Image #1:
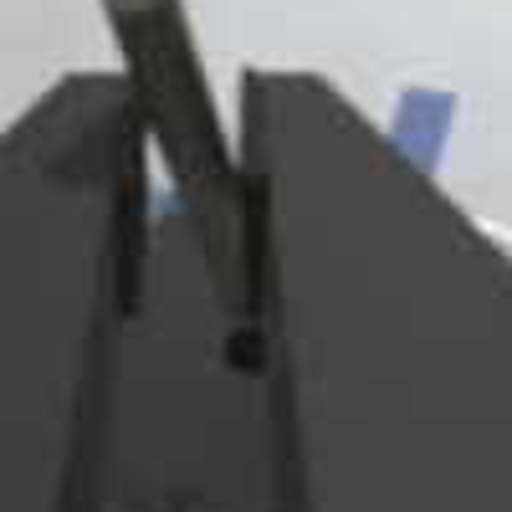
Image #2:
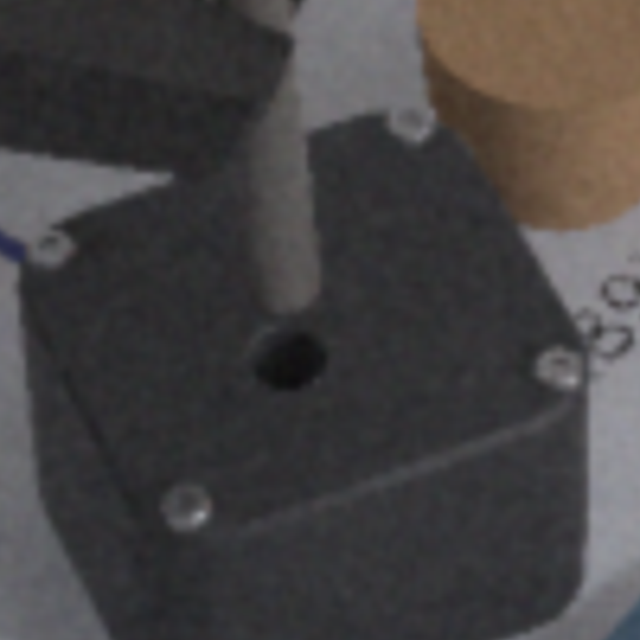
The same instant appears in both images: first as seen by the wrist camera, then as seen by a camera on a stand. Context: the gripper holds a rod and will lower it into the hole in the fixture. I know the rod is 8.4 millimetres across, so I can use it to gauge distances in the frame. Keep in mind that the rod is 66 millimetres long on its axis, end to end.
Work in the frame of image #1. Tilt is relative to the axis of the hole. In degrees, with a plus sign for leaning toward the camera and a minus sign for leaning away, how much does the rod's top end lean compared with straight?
+6°

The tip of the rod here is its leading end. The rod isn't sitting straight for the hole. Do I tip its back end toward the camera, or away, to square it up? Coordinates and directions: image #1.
Away

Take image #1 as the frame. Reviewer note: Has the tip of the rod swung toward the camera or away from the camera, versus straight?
The tip has swung 6° away from the camera.

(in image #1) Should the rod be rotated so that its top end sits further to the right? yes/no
yes

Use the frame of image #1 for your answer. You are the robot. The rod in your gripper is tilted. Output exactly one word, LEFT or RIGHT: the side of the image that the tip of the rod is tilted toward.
RIGHT

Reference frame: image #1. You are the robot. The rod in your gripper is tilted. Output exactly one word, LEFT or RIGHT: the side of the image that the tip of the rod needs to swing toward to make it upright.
LEFT
